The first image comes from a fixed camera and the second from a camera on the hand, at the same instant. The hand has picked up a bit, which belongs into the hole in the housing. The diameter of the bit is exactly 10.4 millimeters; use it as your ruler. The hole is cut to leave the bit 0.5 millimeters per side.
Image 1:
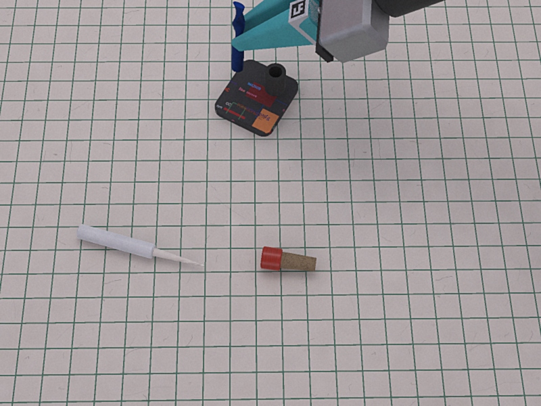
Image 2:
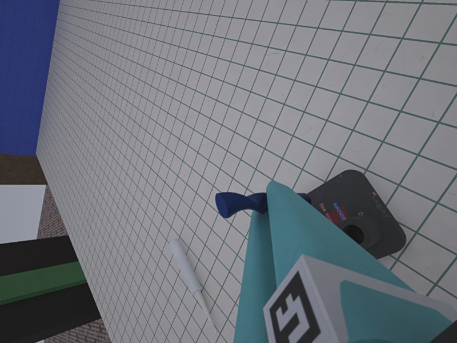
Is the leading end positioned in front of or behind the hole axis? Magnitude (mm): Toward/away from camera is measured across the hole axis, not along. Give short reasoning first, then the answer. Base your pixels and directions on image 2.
Image 2: leading end at (303, 201), hole at (352, 235)
Image 1: leading end at (237, 68), hole at (275, 71)
Let g be the gap along the axis, d the offset away from image 2's camera, and s the offset downward in image 2
s ≈ -24.9 mm
In image 2 it looks 14.0 mm out along the axis: 0.33 g + 0.92 d + 0.23 s = 14.0
In image 1 it looks 1.9 mm out along the axis: 0.56 g - 0.64 d - 0.53 s = 1.9
Solving: g = 3.1 mm, d = 20.3 mm
=> behind, 20.3 mm

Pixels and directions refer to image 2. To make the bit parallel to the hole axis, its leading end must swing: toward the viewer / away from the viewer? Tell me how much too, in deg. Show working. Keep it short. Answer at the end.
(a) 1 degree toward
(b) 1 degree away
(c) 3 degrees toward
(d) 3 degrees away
If it were straight, the bit would be seen about 26° from end-on
It's seen about 23° from end-on
Its rear end leans 26 - 23 = 3° toward the viewer, so its leading end points away from the viewer
=> c
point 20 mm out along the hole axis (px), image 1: (276, 58)
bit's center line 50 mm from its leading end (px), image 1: (238, 29)
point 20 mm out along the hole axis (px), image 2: (339, 241)
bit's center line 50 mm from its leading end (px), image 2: (260, 203)
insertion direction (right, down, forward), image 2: [0.68, 0.04, 0.73]
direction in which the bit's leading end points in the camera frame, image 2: [0.64, 0.07, 0.77]
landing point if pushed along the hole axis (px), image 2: (305, 201)
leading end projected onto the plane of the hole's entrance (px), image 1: (237, 70)
